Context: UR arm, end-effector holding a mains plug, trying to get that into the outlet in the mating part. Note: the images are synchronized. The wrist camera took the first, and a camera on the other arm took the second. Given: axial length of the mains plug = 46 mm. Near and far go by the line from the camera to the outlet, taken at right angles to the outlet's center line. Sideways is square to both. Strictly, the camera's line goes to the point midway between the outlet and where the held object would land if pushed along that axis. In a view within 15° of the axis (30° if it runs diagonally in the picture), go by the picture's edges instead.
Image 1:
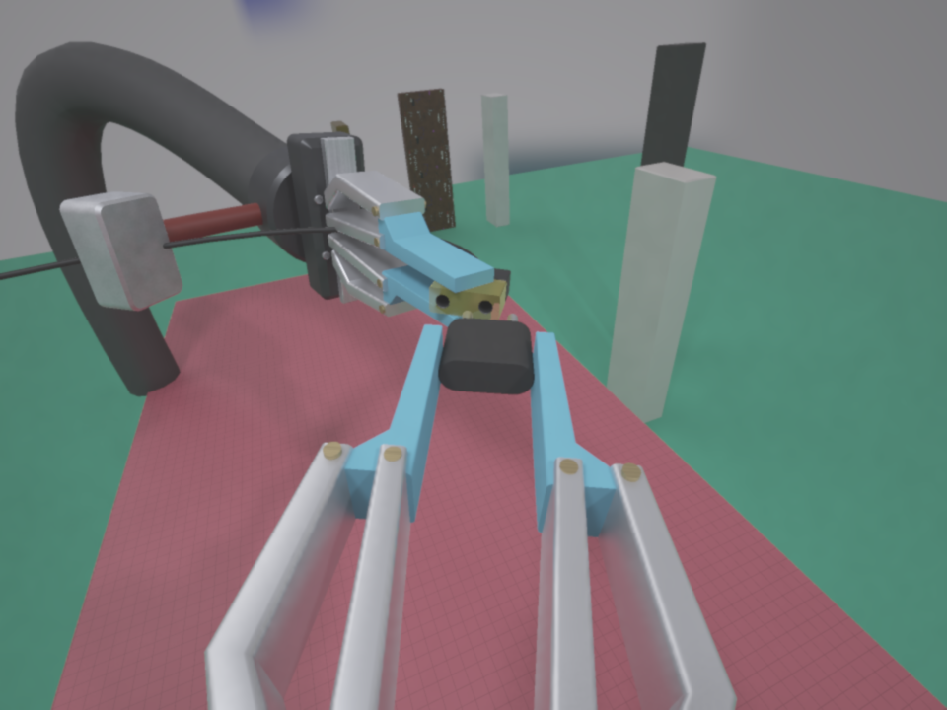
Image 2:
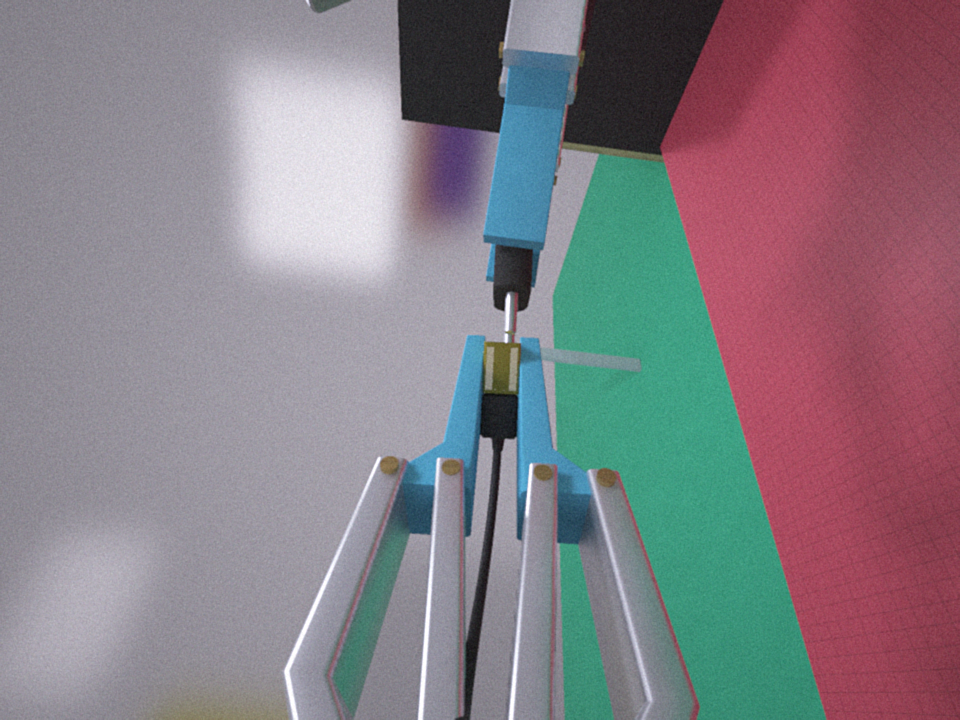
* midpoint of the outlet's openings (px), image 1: [463, 304]
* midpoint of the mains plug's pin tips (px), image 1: [489, 316]
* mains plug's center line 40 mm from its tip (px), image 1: [486, 368]
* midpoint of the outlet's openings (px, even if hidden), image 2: [502, 345]
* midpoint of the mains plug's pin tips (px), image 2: [509, 339]
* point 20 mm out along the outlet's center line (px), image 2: [505, 288]
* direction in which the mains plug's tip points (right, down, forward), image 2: [-0.06, 0.98, -0.18]
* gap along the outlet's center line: 0.3 cm
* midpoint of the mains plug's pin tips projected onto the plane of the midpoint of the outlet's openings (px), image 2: [509, 347]
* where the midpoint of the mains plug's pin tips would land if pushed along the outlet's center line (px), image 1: [491, 313]
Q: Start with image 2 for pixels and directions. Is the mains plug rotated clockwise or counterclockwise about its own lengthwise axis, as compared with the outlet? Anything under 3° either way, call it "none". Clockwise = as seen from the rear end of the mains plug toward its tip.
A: none
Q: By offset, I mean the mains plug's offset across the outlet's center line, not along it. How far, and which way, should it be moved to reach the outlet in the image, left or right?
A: 2 mm left
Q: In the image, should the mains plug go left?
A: Yes
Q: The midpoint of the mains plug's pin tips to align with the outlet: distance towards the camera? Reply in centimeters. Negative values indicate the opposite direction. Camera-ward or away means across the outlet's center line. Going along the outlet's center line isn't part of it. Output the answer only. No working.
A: 1.2
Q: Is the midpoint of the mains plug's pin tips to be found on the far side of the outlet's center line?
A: yes
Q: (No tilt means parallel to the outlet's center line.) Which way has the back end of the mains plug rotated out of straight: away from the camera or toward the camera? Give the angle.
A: Away from the camera, 9°
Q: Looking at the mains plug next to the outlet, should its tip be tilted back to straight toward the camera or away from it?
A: Its tip should be tilted back away from the camera.
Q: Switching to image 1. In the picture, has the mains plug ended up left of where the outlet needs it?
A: No
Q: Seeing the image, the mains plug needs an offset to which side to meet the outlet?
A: The left
